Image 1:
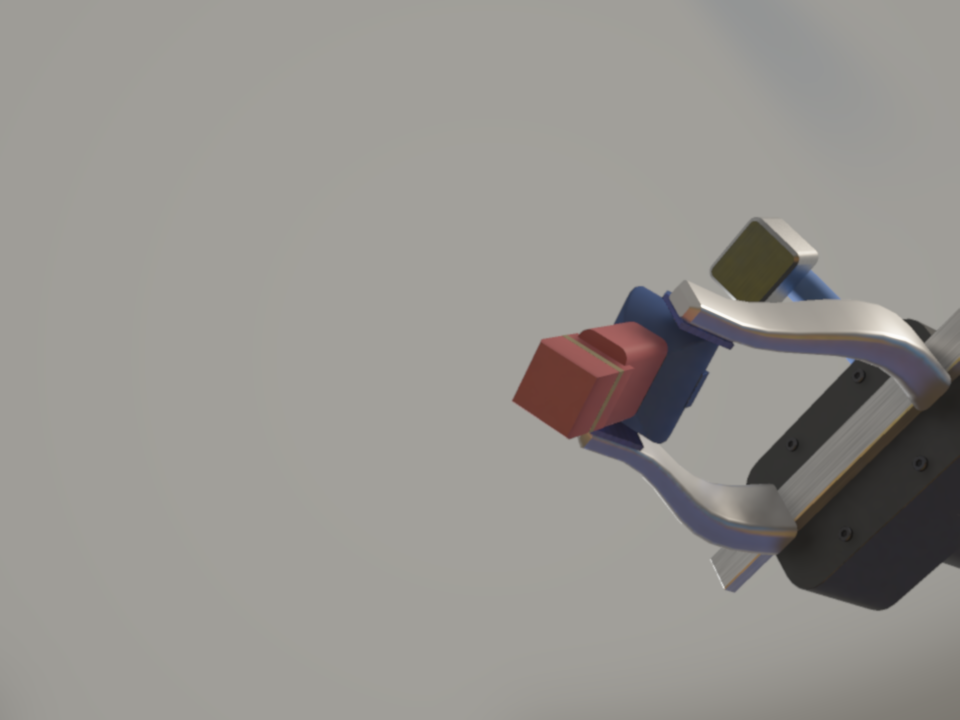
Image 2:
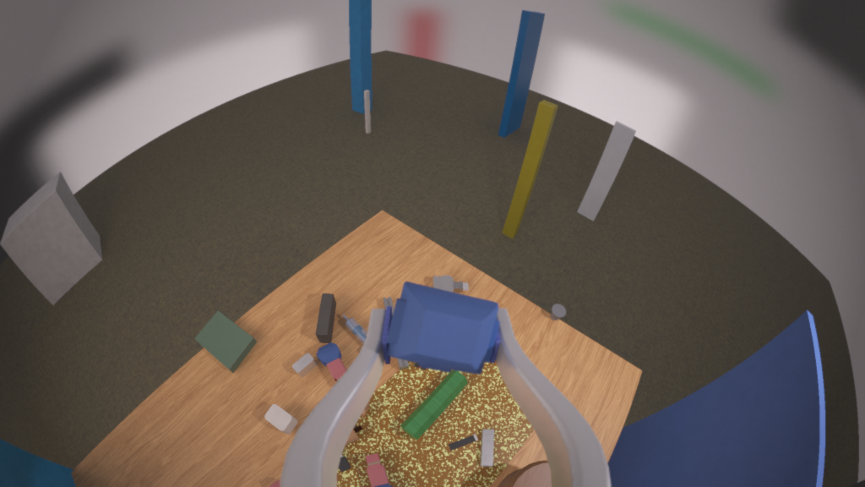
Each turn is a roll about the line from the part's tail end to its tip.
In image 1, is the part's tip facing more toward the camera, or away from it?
toward
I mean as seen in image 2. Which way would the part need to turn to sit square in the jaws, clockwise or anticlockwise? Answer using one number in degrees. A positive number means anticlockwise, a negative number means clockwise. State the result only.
13
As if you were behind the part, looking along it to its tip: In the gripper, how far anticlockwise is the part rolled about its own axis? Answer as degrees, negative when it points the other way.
-13
